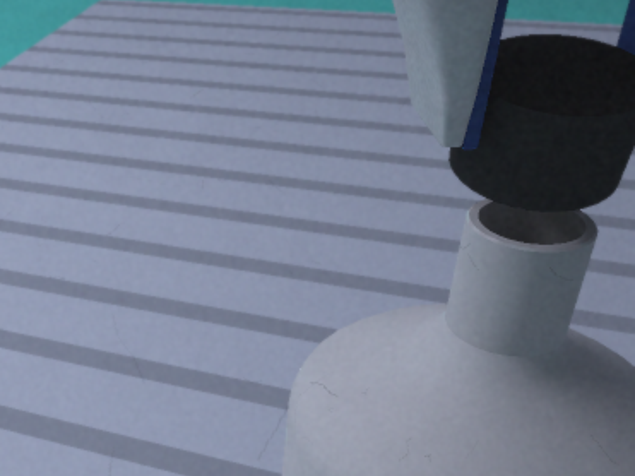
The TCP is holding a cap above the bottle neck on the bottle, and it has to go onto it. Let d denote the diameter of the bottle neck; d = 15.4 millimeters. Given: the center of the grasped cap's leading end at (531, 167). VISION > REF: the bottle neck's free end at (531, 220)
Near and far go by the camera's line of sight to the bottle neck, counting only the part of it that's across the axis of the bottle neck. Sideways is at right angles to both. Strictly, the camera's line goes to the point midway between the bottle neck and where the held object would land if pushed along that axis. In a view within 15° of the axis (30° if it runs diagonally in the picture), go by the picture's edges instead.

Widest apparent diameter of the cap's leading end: 171 px
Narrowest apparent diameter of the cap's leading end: 85 px
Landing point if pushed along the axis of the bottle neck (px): (521, 208)
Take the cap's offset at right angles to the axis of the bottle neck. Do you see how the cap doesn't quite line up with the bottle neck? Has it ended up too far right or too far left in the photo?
It's ended up too far left.
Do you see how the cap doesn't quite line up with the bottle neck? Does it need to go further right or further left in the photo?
It needs to go further right.
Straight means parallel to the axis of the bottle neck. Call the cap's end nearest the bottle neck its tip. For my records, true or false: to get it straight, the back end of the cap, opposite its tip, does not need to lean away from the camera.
False
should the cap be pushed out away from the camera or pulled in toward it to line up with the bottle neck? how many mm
pulled in toward the camera, 3.1 mm
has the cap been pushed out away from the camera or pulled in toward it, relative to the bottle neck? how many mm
pushed out away from the camera, 3.1 mm
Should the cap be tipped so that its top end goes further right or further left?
left
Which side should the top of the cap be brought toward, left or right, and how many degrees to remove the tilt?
Left, 3.4°
